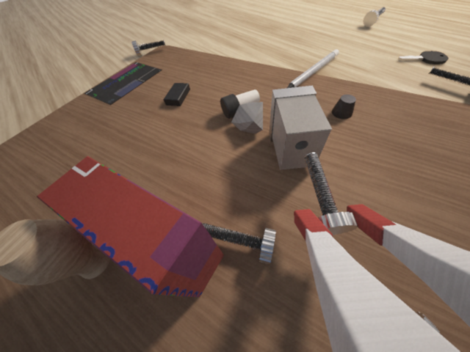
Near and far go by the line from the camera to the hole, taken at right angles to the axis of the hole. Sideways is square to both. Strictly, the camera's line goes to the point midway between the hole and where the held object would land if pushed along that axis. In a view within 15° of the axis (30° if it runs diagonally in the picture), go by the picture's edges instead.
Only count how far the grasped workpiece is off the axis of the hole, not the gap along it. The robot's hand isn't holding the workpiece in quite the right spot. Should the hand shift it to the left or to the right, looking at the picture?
It should shift it to the left.
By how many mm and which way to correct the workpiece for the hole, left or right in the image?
3 mm left
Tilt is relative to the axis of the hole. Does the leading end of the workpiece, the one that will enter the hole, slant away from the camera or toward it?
toward
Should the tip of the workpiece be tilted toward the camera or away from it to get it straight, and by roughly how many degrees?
Away from the camera, 3°
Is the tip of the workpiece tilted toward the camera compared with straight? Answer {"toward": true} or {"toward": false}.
{"toward": true}
